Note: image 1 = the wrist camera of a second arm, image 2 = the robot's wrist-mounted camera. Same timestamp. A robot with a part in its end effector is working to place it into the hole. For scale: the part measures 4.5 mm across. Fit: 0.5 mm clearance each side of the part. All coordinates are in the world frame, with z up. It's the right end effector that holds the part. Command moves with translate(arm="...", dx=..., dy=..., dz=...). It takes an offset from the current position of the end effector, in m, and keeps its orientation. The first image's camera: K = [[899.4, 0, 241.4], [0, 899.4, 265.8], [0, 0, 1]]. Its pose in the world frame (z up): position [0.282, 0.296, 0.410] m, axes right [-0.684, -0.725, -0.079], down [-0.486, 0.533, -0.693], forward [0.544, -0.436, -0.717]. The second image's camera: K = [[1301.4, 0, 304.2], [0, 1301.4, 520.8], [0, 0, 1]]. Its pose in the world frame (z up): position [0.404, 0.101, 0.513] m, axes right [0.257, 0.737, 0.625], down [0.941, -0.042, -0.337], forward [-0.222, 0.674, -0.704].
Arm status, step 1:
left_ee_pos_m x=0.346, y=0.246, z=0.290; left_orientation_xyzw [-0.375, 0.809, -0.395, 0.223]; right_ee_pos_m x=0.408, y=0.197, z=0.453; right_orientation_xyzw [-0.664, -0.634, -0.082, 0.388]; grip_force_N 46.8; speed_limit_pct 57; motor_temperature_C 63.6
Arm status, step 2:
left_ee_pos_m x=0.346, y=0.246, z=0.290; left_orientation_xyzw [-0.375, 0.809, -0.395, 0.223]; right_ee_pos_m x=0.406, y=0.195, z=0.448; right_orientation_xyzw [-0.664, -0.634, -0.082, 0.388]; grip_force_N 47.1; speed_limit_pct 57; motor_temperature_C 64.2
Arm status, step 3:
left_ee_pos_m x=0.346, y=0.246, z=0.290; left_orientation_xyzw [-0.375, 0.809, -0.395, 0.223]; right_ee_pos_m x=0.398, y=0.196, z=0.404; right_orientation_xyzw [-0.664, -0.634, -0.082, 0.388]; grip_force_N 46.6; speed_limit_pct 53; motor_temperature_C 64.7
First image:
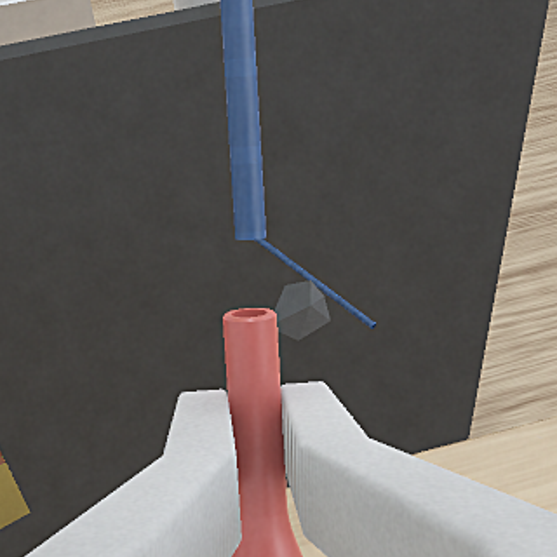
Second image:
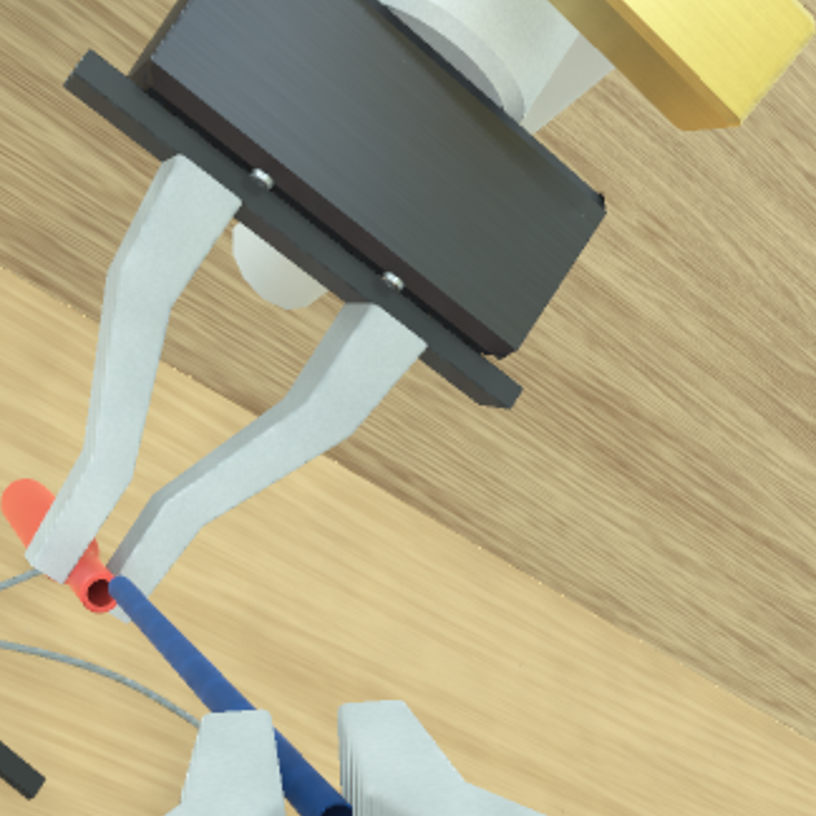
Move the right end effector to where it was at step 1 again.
translate(arm="right", dx=0.010, dy=0.001, dz=0.049)
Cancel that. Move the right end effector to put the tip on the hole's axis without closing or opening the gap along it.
translate(arm="right", dx=0.003, dy=-0.001, dz=-0.002)
